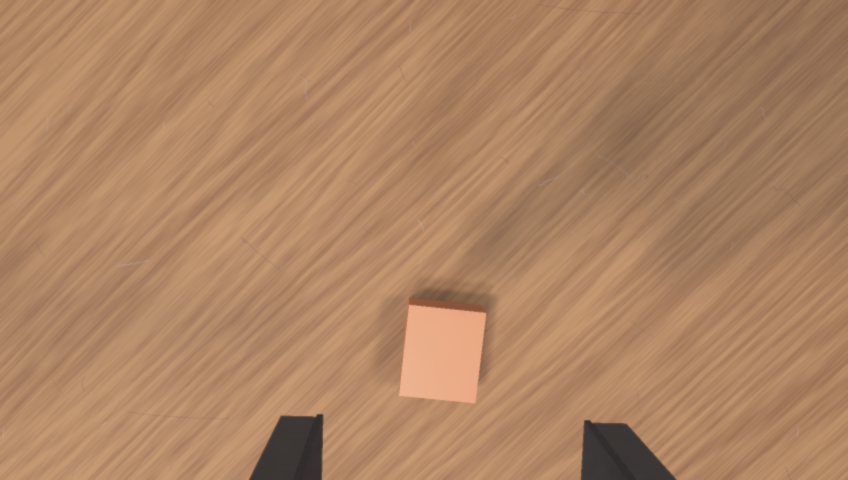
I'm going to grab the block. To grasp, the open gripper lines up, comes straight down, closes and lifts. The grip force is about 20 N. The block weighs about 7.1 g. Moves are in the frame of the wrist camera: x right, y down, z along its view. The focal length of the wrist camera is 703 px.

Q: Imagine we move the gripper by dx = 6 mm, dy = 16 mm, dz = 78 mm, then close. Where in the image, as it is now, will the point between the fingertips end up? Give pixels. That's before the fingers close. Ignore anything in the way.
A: (462, 437)

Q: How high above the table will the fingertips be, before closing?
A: 26 mm

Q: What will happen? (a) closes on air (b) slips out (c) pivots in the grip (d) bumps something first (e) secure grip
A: a

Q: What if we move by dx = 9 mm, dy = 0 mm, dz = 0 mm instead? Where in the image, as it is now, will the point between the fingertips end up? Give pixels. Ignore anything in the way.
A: (507, 471)

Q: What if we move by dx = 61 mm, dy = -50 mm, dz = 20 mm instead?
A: (753, 185)
